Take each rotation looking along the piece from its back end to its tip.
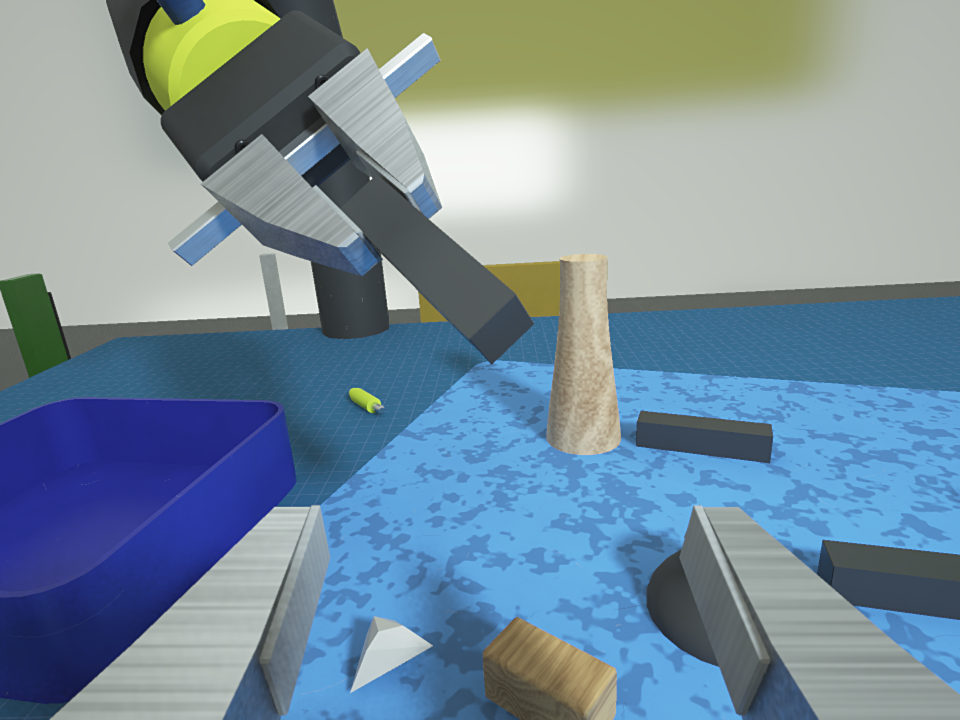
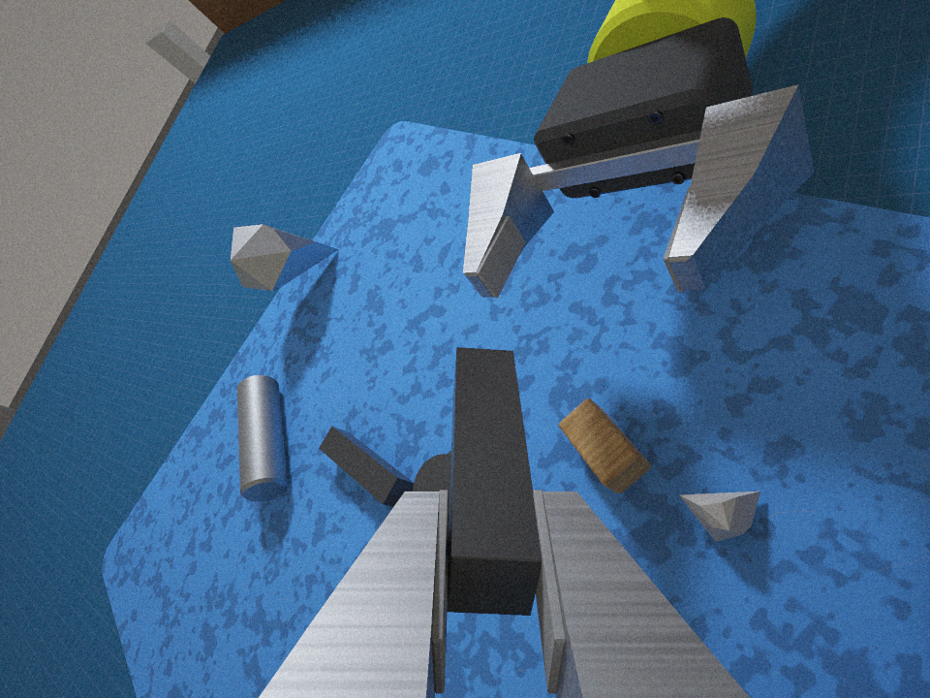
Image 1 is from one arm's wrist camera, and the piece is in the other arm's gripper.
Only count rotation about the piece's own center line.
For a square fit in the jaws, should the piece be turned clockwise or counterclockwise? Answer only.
Counterclockwise
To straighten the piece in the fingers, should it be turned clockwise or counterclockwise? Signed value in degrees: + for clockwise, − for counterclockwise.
-4.1
